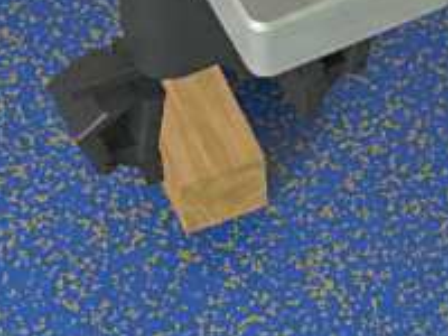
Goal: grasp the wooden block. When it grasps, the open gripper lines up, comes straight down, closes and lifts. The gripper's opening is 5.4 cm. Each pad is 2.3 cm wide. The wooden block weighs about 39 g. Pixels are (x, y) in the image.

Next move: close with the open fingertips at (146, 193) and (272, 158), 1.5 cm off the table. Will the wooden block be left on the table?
No.
